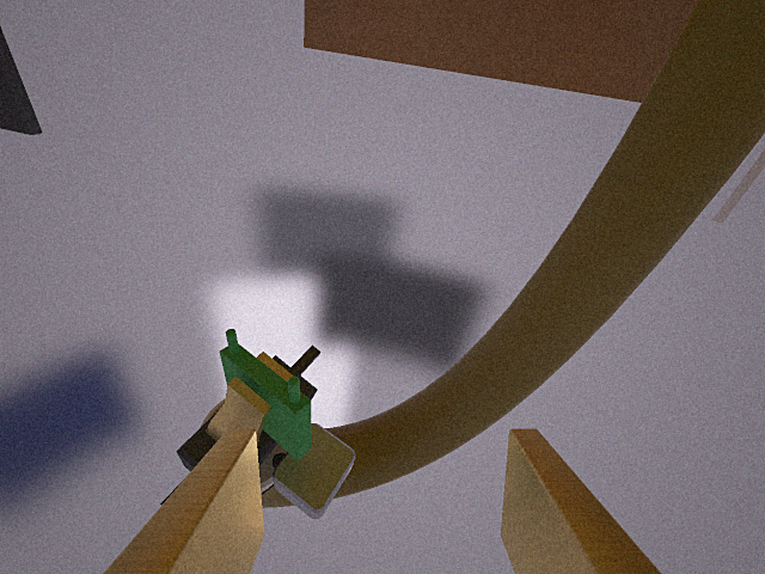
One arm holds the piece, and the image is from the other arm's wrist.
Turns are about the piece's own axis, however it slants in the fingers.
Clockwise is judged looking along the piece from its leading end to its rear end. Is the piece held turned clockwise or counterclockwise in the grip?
clockwise
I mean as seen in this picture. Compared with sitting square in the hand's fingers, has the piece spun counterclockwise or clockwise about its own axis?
clockwise
